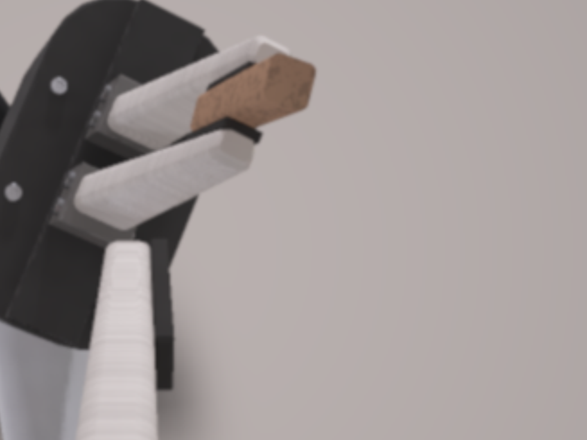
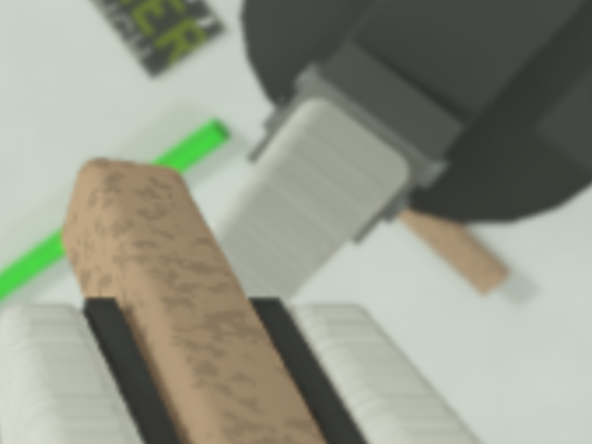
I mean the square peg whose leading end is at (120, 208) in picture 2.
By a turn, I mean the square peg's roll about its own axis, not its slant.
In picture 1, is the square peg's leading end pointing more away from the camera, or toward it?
Toward

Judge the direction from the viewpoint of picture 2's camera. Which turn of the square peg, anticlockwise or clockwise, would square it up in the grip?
Anticlockwise

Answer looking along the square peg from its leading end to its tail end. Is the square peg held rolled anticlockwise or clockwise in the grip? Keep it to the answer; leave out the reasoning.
Anticlockwise
